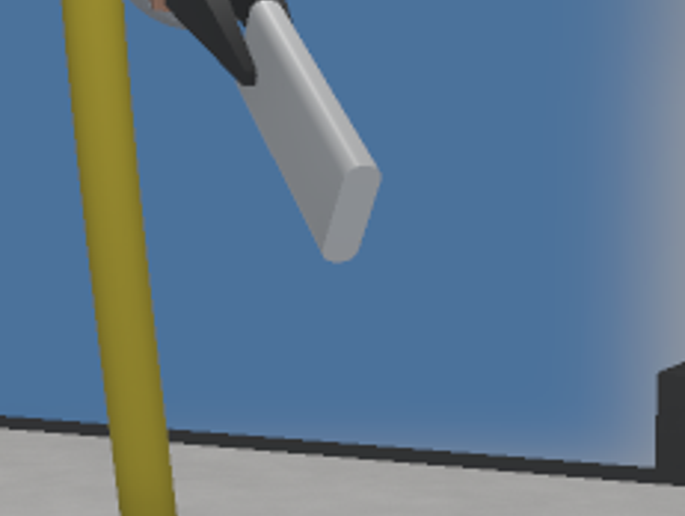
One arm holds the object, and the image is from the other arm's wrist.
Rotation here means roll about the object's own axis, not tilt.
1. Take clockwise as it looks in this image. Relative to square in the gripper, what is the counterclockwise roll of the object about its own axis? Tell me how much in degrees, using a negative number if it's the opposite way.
-4.5
